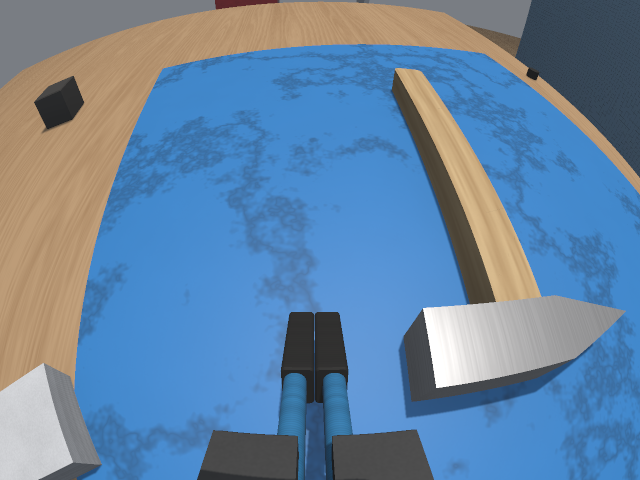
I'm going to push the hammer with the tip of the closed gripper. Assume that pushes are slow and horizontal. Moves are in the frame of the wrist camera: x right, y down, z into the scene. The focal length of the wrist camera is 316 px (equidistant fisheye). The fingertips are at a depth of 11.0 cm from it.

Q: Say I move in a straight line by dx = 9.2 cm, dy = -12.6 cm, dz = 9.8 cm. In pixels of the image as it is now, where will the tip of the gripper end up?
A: (441, 111)

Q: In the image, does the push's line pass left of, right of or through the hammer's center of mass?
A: Left of it

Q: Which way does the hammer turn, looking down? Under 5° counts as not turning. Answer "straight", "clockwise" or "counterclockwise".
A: clockwise

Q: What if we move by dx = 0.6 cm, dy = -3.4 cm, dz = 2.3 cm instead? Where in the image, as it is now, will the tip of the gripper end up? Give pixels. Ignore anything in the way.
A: (329, 232)
